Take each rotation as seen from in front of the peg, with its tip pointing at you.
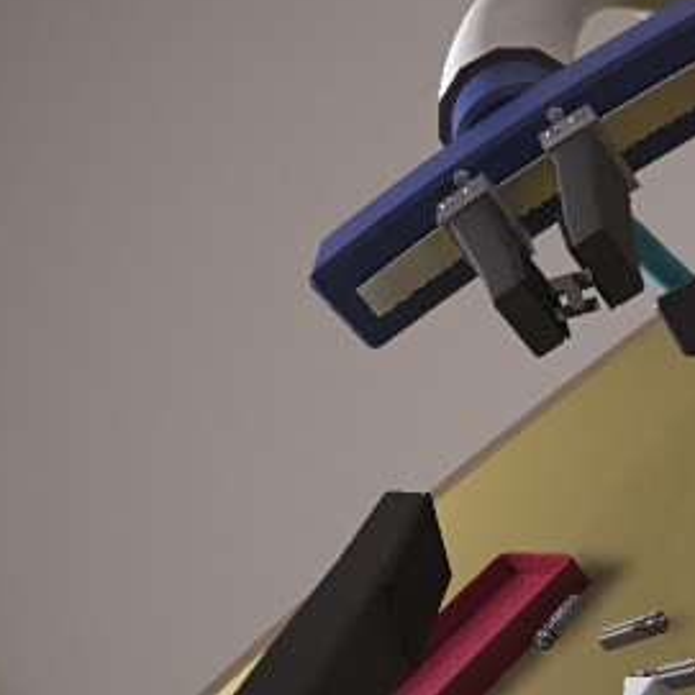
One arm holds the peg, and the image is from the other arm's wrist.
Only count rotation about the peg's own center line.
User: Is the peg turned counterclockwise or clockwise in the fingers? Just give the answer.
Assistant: Clockwise
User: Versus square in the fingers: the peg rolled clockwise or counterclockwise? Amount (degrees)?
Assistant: 18° clockwise
